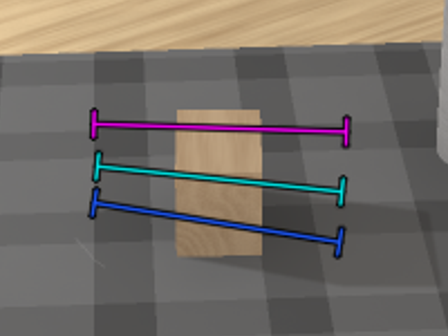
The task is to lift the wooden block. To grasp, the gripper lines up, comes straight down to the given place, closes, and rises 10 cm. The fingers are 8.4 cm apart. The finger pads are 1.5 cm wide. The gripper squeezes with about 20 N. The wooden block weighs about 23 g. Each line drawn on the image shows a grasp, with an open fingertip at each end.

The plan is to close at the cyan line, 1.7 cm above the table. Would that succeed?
Yes
